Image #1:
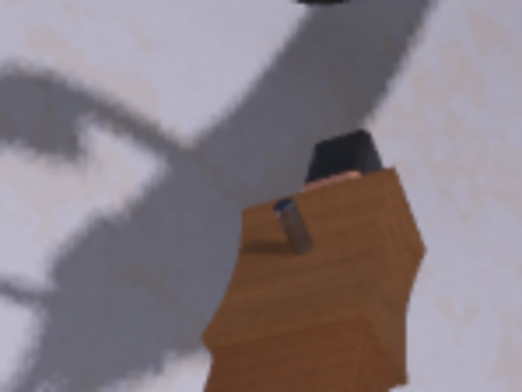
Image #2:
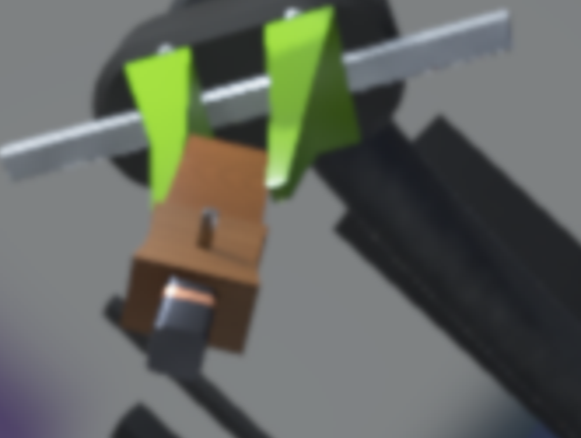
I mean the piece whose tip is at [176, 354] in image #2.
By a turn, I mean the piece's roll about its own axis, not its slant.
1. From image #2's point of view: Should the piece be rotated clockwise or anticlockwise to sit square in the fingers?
anticlockwise
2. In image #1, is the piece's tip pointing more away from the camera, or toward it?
away
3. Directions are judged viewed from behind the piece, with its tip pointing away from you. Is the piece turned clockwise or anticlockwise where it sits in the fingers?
anticlockwise
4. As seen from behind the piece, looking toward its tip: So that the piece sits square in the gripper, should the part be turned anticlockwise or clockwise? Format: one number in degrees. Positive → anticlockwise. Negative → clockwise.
-27
